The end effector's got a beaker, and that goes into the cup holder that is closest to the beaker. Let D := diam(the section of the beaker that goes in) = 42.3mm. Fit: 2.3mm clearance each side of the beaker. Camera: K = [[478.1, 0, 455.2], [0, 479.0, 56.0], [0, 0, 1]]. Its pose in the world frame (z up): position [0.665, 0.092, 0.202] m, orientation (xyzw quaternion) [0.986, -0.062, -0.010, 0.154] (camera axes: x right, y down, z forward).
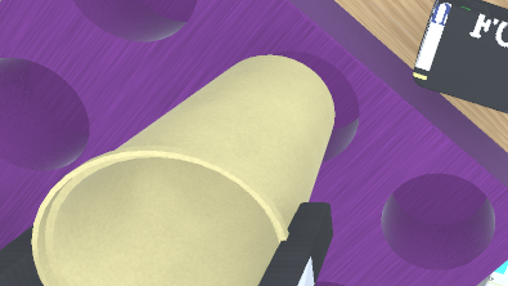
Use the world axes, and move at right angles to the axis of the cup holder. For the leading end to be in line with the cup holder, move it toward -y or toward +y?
-y
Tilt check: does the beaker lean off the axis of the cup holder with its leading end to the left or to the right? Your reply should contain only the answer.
Left
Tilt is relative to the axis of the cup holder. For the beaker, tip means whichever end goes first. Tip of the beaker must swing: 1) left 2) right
2
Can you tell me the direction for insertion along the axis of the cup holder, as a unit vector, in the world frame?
[0.00, 0.00, -1.00]
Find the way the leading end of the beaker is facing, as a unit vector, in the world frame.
[-0.07, -0.01, -1.00]
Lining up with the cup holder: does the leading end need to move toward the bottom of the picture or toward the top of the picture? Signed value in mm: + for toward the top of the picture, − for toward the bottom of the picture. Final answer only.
-4.2
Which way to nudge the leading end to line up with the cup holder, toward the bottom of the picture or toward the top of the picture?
Down
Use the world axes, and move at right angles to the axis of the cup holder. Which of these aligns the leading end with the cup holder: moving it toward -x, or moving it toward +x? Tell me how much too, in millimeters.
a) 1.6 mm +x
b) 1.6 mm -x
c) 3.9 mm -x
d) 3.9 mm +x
d
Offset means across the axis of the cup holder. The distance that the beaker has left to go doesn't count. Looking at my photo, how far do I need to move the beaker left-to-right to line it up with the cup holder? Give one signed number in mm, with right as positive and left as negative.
+4.4 mm
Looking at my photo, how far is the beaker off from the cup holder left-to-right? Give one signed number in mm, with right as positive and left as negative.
-4.4 mm
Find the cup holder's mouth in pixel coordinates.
[297, 110]
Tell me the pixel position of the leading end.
[274, 112]
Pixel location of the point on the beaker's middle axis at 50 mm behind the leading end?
[216, 190]
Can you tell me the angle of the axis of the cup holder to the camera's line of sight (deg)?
30 degrees
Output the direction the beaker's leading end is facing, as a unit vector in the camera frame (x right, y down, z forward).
[-0.07, -0.29, 0.95]
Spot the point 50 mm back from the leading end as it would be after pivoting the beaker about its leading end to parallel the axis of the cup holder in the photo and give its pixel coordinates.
[203, 193]
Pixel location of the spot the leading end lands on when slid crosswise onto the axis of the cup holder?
[288, 122]
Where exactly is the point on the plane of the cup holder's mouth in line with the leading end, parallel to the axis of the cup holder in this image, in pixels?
[284, 100]
